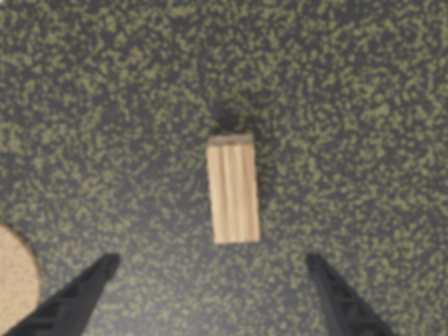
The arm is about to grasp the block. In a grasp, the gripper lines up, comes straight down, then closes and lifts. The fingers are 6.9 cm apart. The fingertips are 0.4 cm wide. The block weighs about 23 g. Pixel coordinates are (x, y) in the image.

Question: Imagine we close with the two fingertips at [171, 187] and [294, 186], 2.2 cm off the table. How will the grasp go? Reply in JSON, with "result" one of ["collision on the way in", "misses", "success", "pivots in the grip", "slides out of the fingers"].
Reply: {"result": "success"}
